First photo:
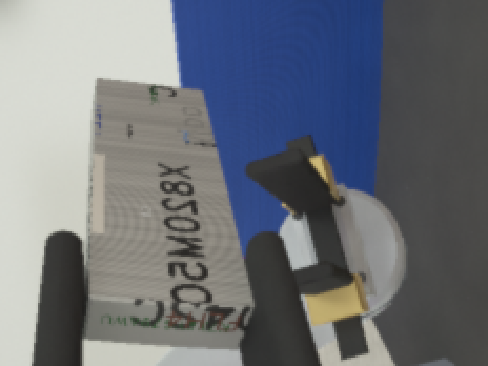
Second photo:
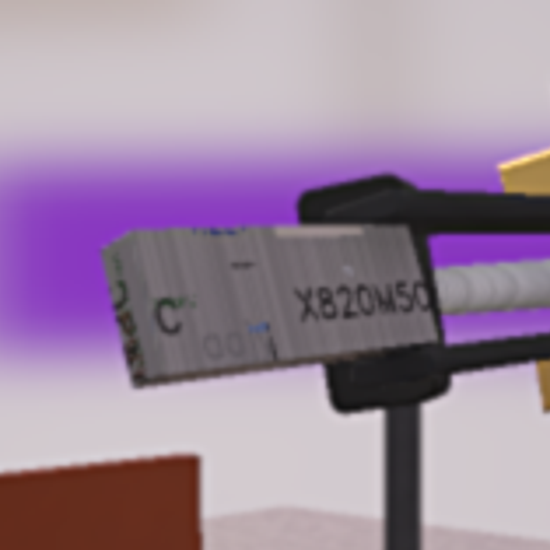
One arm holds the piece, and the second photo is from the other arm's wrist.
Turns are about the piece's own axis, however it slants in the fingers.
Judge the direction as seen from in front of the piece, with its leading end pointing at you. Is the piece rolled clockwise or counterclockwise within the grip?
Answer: Counterclockwise
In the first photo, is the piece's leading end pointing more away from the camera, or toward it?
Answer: Away
